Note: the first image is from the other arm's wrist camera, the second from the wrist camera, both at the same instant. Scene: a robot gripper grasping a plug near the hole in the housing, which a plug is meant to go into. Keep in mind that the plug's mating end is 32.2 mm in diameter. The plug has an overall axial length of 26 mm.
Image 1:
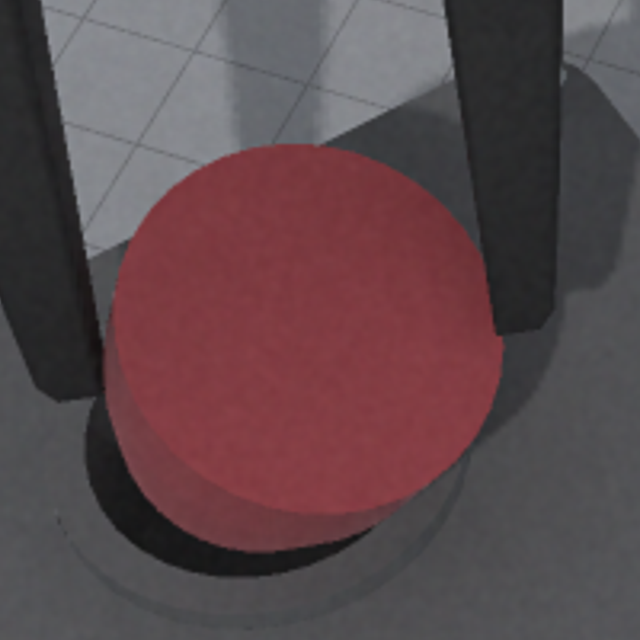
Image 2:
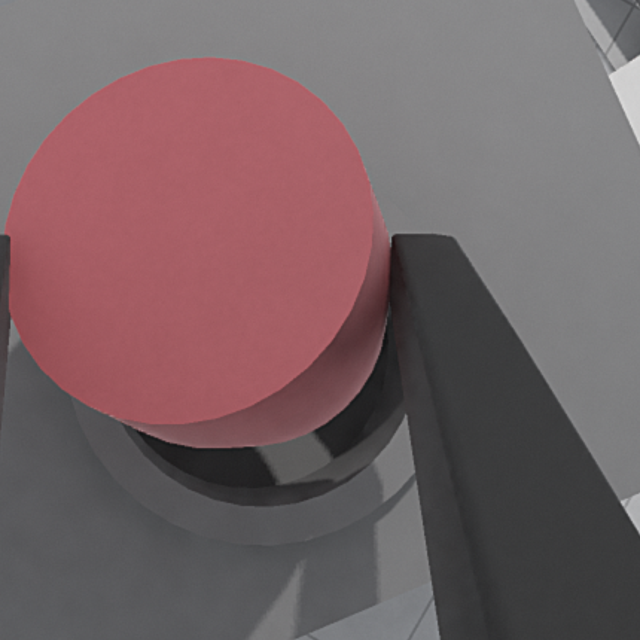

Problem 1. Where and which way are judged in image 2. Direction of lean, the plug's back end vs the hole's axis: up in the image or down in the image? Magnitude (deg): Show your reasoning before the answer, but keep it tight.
Leading end at [259, 319]
20 mm back along its center line: [200, 255]
If it were straight, that would be at [271, 316]
The difference has a component of 61.2 px up in the image
At about 11.14 px/mm, that's 61.2 / 11.14 = 5.5 mm
Its back end leans asin(5.5 / 20) = 16° that way, so its leading end points down in the image
=> 16° up
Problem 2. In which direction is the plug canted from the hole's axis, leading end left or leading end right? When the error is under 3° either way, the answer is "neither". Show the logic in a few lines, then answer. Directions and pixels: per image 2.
Leading end at [259, 319]
20 mm back along its center line: [200, 255]
If it were straight, that would be at [271, 316]
The difference has a component of 69.5 px left
At about 11.15 px/mm, that's 69.5 / 11.15 = 6.2 mm
Its back end leans asin(6.2 / 20) = 18° that way, so its leading end points right
=> Right
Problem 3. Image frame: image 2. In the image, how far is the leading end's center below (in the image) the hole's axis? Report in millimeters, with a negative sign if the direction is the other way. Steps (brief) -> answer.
Leading end at [259, 319], hole at [260, 346]
Gap along the axis ≈ 5.5 mm
Pushed straight in, it lands at [256, 320]
Its miss has a component of 25.5 px up in the image
Scale that way ≈ 9.75 px/mm
Offset = 25.5 / 9.75 = 2.6 mm
=> -2.6
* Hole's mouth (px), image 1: [256, 429]
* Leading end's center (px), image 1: [254, 419]
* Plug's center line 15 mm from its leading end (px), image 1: [286, 366]
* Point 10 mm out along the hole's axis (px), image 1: [240, 370]
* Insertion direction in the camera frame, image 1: [0.02, 0.56, 0.83]
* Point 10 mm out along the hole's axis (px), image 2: [266, 346]
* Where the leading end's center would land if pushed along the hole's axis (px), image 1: [263, 451]
